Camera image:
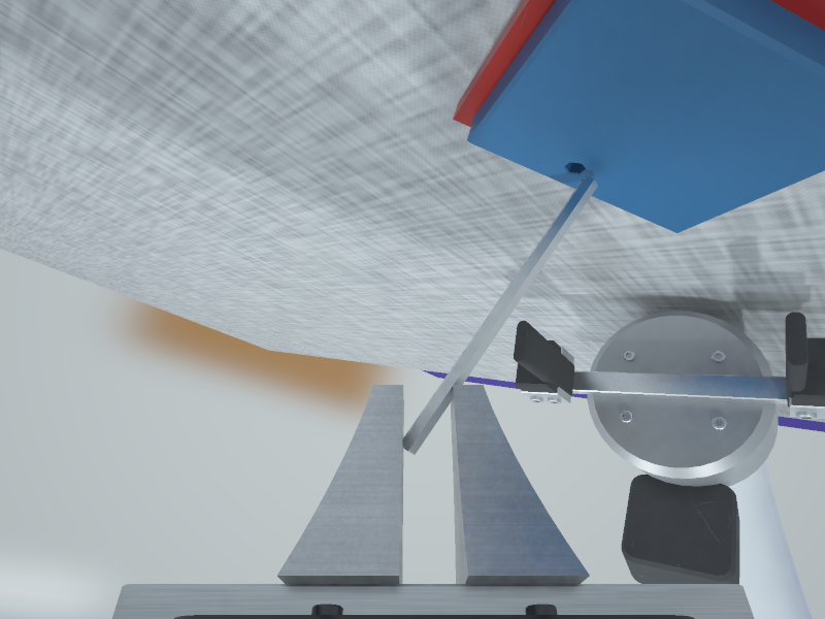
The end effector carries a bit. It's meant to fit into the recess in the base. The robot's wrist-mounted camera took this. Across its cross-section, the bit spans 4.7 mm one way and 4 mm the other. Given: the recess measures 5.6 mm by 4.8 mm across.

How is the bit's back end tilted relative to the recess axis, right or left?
Left
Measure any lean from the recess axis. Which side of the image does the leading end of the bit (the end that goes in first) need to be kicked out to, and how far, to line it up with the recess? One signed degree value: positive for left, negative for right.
19°
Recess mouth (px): (575, 168)
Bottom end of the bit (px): (590, 181)
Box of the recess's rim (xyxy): [565, 163, 585, 174]
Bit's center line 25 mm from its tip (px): (540, 254)
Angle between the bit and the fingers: 42°
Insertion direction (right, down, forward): [0.28, -0.93, 0.25]
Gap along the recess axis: 3.3 mm
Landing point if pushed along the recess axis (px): (592, 171)
